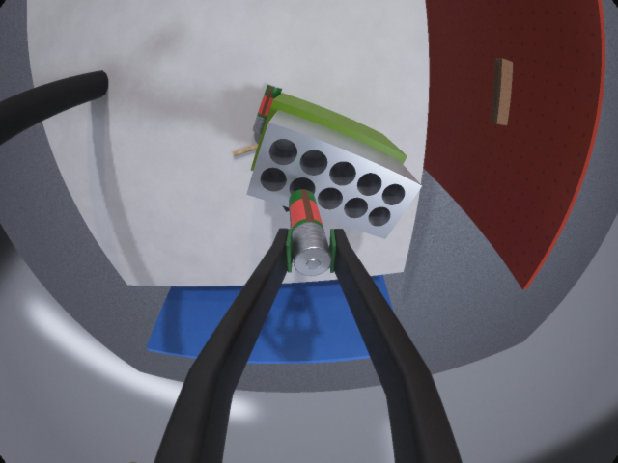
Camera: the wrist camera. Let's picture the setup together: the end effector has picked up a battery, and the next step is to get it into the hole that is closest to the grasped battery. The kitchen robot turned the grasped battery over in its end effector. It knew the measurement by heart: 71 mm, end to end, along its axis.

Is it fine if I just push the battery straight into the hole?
No. Swing the battery's rear end 5.4 degrees to the left and 2.9 degrees further from the camera, pivoting on its tip. Then slide it straight in.
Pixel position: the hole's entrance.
(302, 189)
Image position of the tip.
(302, 201)
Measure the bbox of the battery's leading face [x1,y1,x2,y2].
[288, 189, 315, 213]
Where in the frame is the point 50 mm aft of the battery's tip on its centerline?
(309, 240)
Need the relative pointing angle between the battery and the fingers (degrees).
7.3 degrees
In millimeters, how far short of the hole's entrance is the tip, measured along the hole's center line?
21 mm
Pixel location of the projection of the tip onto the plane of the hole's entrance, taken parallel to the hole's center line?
(302, 189)
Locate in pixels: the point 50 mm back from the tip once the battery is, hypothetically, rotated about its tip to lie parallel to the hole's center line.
(301, 243)
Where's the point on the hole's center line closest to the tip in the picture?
(302, 201)
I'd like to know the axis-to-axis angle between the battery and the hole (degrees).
6.2 degrees
